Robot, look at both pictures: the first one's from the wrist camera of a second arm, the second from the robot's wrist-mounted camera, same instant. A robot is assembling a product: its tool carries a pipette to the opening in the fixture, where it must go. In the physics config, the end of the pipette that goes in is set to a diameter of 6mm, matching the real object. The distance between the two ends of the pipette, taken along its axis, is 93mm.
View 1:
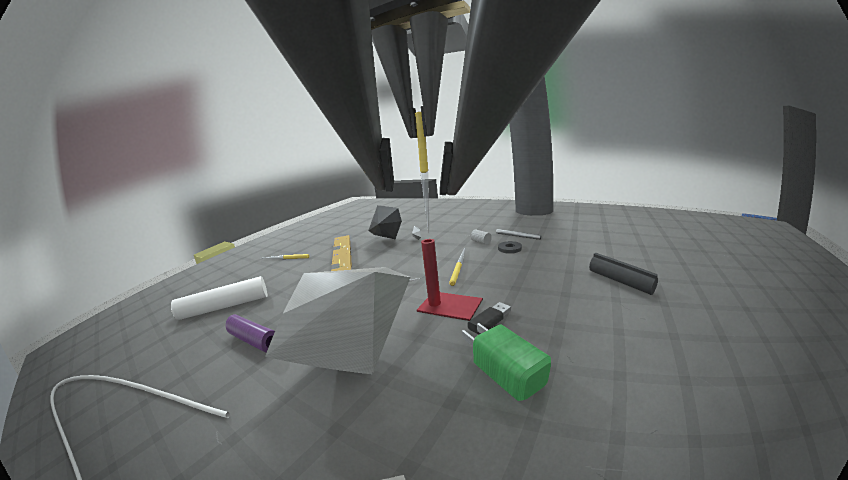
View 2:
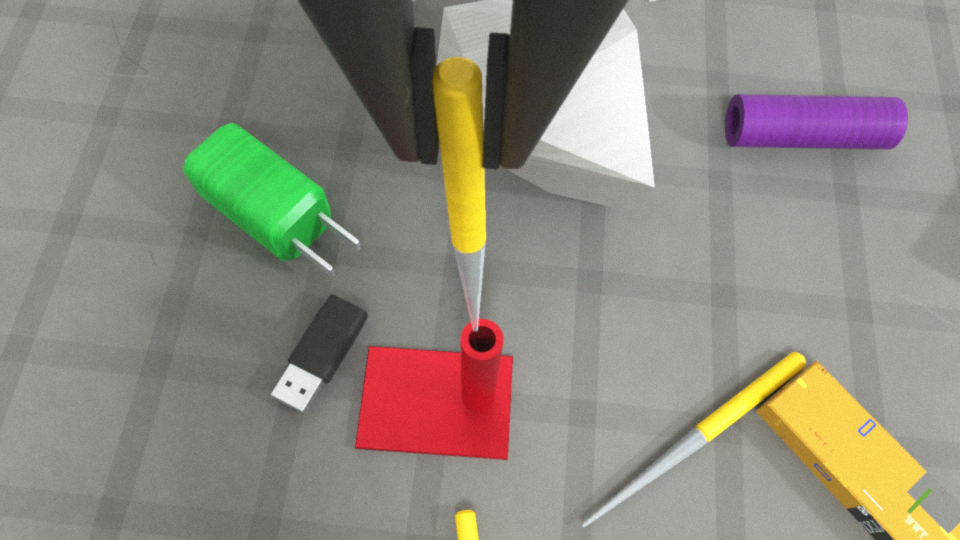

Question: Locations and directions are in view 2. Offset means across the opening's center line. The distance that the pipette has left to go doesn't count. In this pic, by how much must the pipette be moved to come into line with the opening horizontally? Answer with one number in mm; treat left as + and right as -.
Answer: -1.8 mm
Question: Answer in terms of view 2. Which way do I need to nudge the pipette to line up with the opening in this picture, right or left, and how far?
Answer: Right, 1.8 mm
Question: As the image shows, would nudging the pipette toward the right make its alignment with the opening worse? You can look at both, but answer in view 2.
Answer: No
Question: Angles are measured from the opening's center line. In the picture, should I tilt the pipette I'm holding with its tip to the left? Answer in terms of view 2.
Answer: Yes
